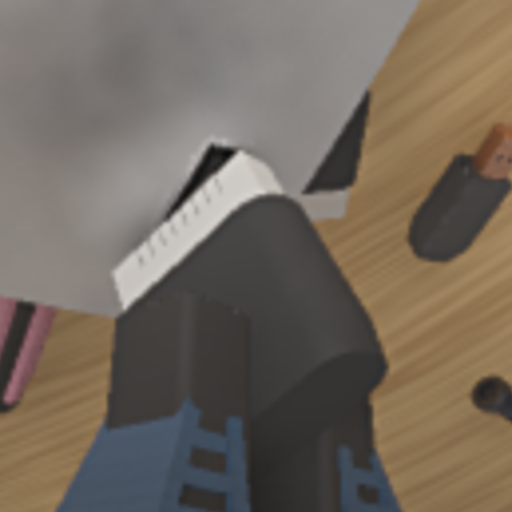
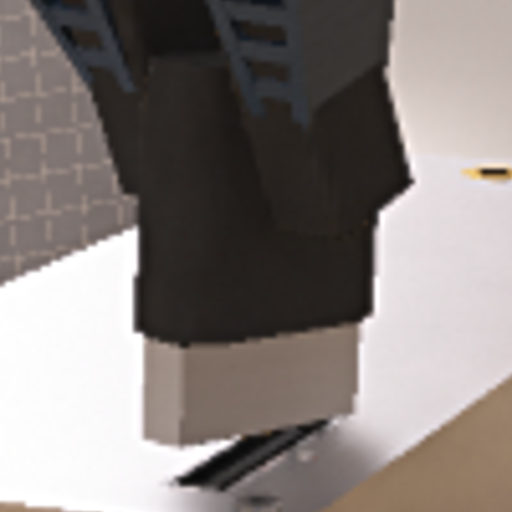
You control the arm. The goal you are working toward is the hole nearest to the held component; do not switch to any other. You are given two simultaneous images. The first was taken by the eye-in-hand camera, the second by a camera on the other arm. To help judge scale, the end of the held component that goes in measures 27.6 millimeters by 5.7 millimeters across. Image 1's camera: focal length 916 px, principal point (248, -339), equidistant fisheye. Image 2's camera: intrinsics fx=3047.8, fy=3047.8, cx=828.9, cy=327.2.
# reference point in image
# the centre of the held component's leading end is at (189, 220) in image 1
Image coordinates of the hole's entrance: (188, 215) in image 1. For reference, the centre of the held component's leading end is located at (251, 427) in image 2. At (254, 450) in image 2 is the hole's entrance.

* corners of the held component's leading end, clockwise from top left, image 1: (112, 270), (240, 149), (267, 165), (141, 284)
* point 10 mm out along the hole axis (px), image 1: (203, 262)
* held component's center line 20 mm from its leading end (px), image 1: (229, 314)
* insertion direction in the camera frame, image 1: [-0.26, -0.18, 0.95]
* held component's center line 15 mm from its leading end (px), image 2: (257, 291)
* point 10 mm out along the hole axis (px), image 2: (253, 361)
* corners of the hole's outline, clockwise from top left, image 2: (167, 484), (281, 413), (334, 419), (224, 491)
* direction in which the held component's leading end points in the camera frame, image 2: [-0.08, 0.98, 0.18]
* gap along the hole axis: 2.3 mm
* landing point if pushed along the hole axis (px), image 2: (251, 447)
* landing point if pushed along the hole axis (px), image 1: (185, 210)
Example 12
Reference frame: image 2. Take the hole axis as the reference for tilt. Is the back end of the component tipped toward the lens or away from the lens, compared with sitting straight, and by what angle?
Away from the lens, 4°
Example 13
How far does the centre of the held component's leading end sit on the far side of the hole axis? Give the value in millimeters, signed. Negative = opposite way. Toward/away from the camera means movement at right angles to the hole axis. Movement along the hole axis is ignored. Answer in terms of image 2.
1.2
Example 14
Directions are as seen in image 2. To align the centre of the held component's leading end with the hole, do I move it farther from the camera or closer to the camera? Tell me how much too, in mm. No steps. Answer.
1.2 mm closer
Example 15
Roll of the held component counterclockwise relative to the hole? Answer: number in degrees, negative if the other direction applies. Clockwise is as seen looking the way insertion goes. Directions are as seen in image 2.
-19
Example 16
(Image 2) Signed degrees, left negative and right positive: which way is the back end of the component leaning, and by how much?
+3°
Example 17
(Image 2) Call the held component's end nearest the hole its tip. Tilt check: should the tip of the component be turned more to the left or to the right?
right
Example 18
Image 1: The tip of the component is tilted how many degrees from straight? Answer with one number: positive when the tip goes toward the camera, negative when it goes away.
-3°
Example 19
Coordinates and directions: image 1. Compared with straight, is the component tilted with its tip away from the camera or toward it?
It's tilted with its tip away from the camera.
